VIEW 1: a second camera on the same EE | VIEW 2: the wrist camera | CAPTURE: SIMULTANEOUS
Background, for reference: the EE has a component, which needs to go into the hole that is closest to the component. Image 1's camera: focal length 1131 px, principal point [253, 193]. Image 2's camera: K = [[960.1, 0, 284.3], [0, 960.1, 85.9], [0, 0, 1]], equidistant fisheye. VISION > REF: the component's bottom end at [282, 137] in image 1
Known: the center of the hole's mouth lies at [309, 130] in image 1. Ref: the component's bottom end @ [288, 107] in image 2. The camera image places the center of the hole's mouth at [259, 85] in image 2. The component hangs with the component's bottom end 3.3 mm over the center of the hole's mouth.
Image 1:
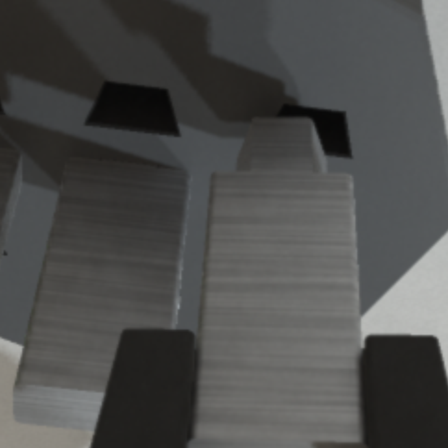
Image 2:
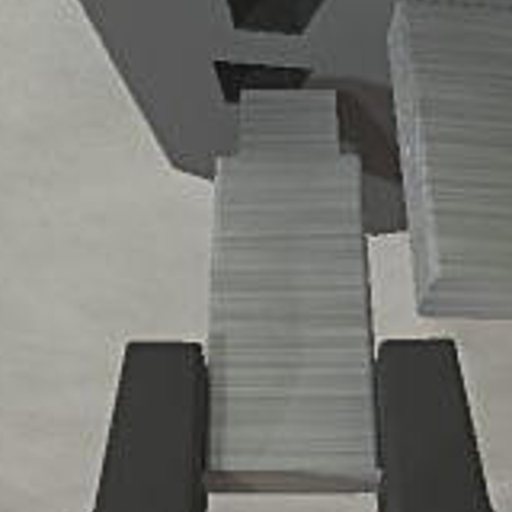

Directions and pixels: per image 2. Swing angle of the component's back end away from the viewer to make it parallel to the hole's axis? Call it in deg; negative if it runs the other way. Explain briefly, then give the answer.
Tip at [288, 107]
50 mm back along its center line: [291, 416]
If it were straight, that would be at [291, 416]
The difference has a component of 0.0 px away from the viewer
At about 3.36 px/mm, that's 0.0 / 3.36 = 0.0 mm
Its back end leans asin(0.0 / 50) = 0° that way
=> 0

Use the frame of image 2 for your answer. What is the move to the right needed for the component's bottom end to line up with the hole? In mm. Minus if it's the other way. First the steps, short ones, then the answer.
Tip at [288, 107], hole at [259, 85]
Gap along the axis ≈ 3.3 mm
Pushed straight in, it lands at [288, 91]
Its miss has a component of 28.3 px to the right
Scale that way ≈ 6.58 px/mm
Offset = 28.3 / 6.58 = 4.3 mm
=> -4.3

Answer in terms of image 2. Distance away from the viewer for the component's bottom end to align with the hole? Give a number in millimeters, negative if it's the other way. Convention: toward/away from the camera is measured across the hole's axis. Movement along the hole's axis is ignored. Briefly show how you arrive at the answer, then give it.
Image 2: tip at [288, 107], hole at [259, 85]
Image 1: tip at [282, 137], hole at [309, 130]
Let g be the gap along the axis, d the offset away from image 2's camera, and s the offset to the right in image 2
s ≈ 4.3 mm
In image 2 it looks 3.1 mm out along the axis: 0.72 g + 0.69 d - 0.01 s = 3.1
In image 1 it looks 0.9 mm out along the axis: 0.63 g - 0.78 d - 0.05 s = 0.9
Solving: g = 3.2 mm, d = 1.2 mm
=> -1.2

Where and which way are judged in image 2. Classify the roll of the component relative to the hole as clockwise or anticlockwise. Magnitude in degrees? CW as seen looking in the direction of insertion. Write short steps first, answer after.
Across its tip, its midline runs from [245, 107] to [331, 106]
Matched to the hole, that would run from [245, 103] to [330, 110]
So it's rolled about 8° anticlockwise
=> anticlockwise, 8°

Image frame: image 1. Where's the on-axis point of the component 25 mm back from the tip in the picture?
[280, 253]

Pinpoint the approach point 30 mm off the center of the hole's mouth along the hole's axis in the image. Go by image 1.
[311, 270]

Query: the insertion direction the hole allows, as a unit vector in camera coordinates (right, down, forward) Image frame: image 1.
[0.03, -0.67, 0.74]

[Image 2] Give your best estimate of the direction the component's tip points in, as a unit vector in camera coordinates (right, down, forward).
[-0.01, -0.72, 0.69]

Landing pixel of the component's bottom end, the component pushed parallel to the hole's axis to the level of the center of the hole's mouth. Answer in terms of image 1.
[282, 123]

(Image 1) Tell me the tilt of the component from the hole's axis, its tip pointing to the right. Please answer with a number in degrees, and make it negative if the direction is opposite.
0
